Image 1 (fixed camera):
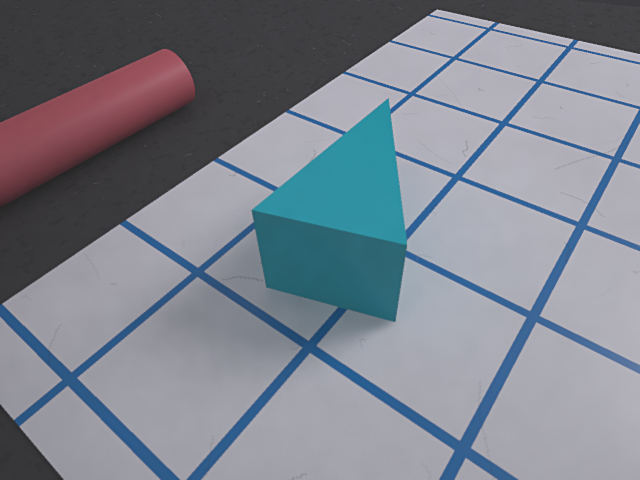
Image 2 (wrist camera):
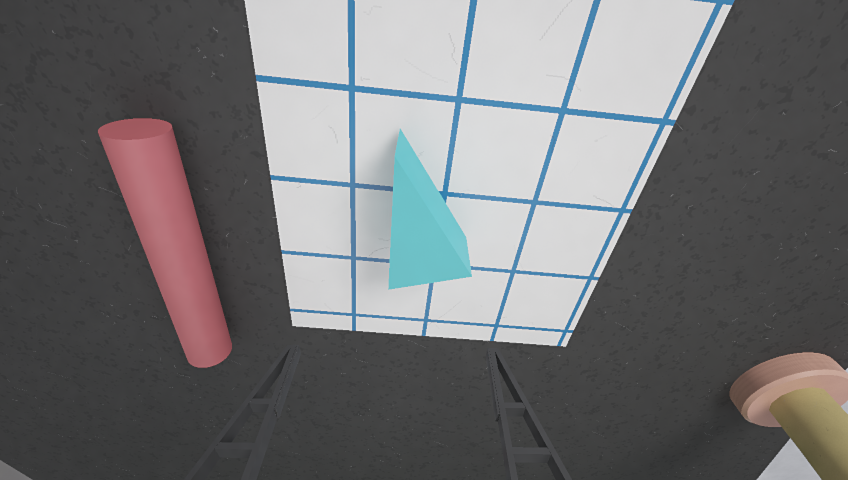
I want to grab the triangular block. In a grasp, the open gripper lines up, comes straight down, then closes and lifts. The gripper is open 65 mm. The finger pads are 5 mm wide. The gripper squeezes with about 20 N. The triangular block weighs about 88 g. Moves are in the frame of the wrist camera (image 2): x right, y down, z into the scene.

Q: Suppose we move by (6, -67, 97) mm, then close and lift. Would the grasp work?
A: Yes
